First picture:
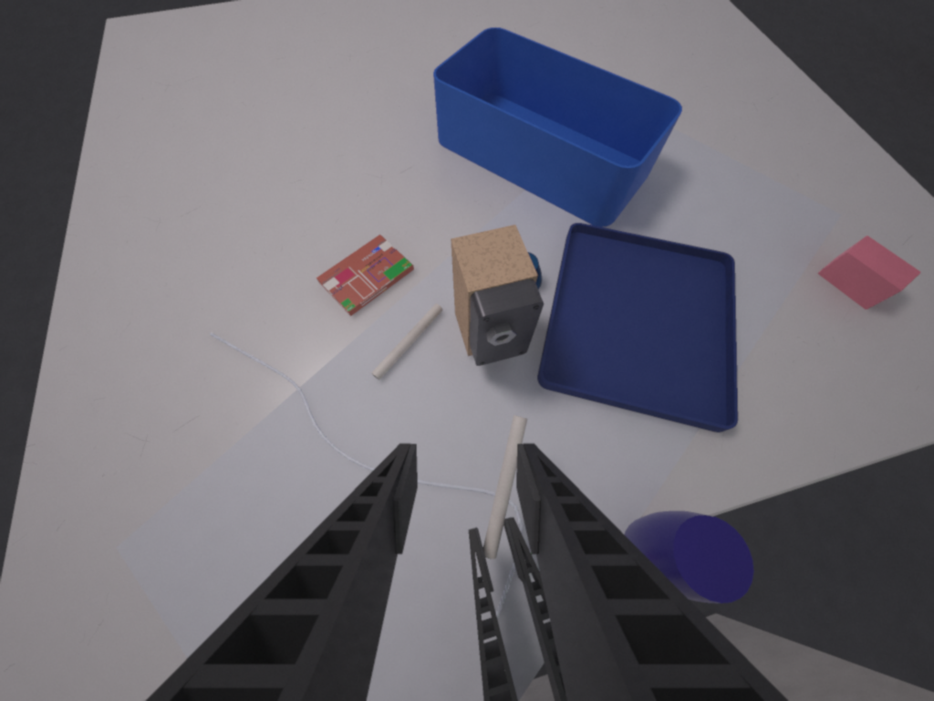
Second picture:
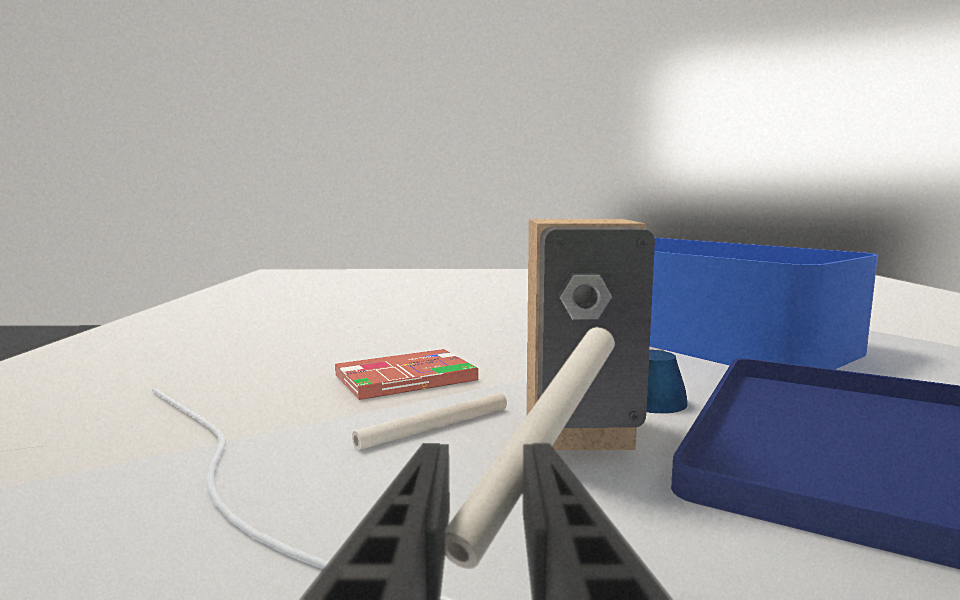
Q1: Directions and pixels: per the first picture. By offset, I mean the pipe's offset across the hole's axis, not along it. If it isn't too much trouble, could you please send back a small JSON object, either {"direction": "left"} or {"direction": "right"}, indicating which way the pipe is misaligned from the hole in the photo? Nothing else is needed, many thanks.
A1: {"direction": "left"}

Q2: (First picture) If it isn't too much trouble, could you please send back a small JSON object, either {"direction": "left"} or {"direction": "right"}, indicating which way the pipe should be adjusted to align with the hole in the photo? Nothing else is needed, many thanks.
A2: {"direction": "right"}

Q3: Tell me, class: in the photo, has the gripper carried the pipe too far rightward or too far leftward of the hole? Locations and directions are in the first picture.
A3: It has carried it too far leftward.

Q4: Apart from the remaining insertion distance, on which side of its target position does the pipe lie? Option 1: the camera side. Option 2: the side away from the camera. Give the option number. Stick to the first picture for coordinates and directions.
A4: 2

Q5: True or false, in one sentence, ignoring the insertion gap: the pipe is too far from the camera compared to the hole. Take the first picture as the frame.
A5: True, it is too far from the camera.

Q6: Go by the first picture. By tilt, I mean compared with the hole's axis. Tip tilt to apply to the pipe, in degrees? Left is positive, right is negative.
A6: +32°

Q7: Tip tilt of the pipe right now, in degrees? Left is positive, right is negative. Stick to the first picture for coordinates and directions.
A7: -32°

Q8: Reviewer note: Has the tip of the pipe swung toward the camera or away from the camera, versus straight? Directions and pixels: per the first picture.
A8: The tip has swung 12° toward the camera.

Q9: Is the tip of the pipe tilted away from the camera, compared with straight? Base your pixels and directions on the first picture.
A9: No
